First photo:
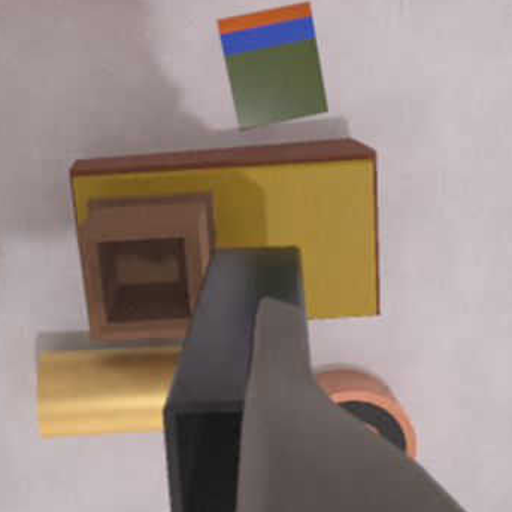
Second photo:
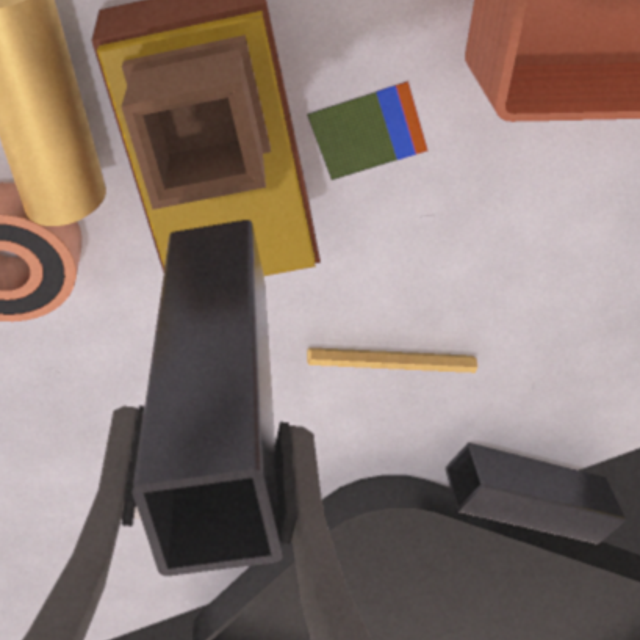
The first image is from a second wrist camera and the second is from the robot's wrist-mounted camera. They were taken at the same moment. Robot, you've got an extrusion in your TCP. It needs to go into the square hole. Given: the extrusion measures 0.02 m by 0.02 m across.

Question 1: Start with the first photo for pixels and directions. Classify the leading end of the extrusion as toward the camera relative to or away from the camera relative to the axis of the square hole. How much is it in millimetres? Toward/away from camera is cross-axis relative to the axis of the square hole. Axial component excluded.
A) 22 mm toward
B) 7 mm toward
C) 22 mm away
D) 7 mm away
B
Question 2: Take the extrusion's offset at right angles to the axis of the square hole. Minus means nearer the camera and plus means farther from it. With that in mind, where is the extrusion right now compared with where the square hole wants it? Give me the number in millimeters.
-7 mm
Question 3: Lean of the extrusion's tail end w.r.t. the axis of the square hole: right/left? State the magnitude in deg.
Left, 1°
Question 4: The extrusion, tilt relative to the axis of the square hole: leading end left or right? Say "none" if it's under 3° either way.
none
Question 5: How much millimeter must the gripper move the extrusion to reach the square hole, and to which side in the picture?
26 mm to the left
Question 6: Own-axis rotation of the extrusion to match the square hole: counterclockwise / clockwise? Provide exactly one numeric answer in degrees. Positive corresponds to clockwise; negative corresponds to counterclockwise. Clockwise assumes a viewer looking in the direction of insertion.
-2
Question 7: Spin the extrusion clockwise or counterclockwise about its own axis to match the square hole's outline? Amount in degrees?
Counterclockwise, 2°
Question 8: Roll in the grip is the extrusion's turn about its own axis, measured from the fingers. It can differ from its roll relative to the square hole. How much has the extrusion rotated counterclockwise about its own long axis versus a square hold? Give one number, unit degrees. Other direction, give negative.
19
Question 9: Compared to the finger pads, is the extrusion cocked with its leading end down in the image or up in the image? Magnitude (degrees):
0°
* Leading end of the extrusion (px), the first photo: (257, 289)
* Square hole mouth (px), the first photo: (143, 283)
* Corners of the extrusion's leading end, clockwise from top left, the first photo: (210, 248), (301, 245), (303, 329), (215, 331)
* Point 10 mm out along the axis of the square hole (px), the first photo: (136, 297)
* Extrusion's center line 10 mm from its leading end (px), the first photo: (256, 305)
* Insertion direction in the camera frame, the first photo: [-0.03, -0.27, 0.96]
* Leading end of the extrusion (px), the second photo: (217, 261)
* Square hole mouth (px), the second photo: (195, 148)
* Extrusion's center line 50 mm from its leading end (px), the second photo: (212, 421)
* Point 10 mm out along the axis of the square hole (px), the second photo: (193, 168)
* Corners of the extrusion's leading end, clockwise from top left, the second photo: (167, 232), (251, 218), (266, 289), (185, 301)
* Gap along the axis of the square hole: 8 mm
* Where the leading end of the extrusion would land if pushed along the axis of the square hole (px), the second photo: (218, 242)
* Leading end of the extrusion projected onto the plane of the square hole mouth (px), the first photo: (257, 278)
